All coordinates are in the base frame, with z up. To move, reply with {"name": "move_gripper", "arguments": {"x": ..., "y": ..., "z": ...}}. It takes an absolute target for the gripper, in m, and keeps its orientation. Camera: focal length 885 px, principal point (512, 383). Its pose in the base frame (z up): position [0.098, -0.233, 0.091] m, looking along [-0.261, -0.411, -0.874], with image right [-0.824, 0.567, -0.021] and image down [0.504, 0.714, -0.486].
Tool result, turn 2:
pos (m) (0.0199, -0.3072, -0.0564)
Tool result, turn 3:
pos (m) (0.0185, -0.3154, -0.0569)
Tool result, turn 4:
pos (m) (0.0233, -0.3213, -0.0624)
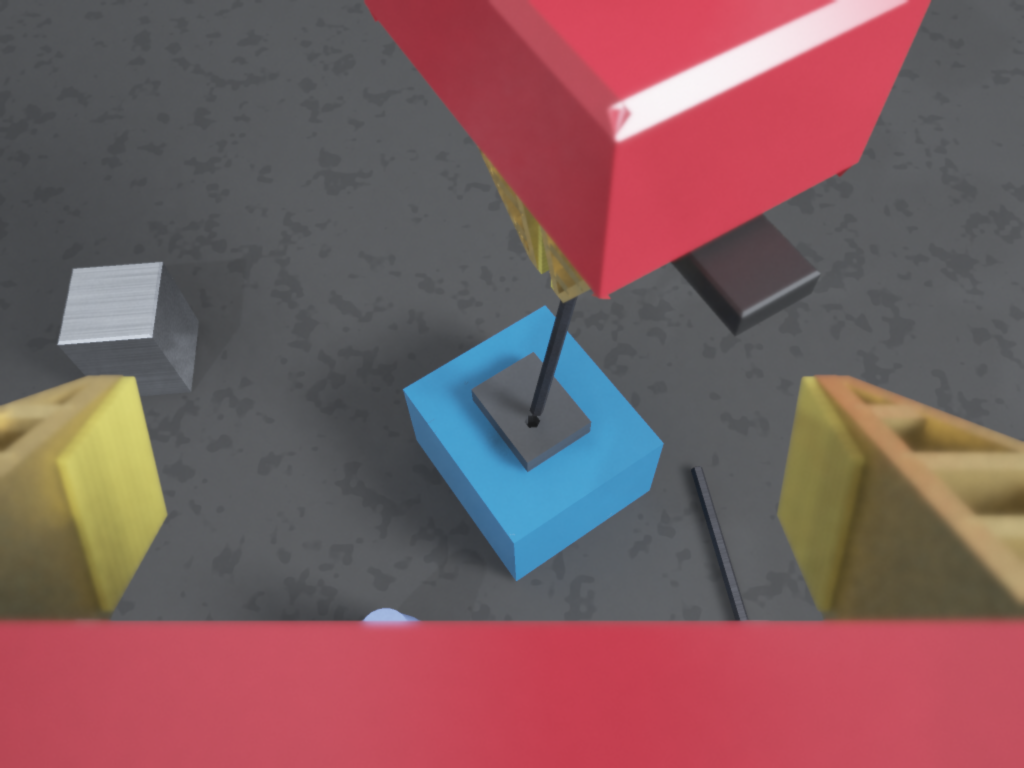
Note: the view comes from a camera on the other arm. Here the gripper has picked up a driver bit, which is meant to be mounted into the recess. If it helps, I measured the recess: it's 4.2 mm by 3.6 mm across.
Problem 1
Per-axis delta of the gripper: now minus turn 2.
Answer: (0.0034, -0.0141, -0.0060)
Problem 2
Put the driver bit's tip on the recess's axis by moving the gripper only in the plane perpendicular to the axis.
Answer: {"name": "move_gripper", "arguments": {"x": 0.0251, "y": -0.3205, "z": -0.0624}}
